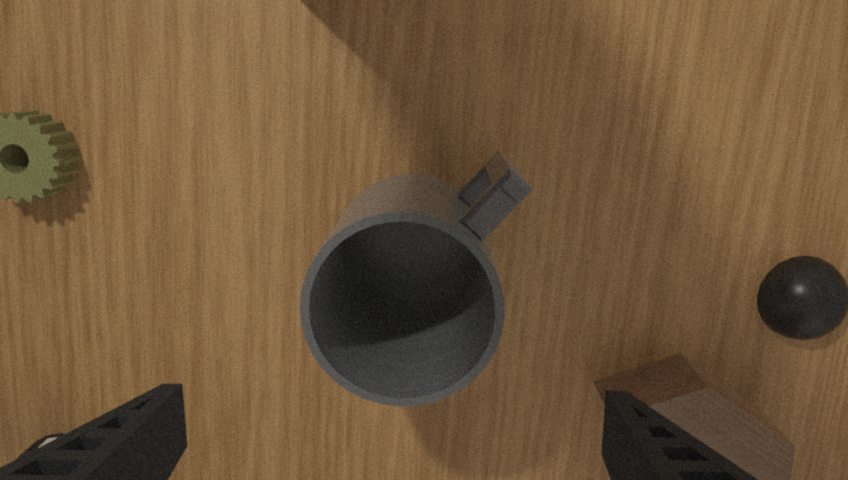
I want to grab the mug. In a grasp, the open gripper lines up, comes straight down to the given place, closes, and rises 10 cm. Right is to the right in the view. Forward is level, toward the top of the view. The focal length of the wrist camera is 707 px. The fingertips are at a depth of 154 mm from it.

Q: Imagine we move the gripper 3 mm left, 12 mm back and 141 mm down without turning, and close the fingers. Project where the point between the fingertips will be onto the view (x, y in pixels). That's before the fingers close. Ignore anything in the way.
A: (408, 280)

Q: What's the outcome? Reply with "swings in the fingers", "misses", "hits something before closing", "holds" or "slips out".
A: holds
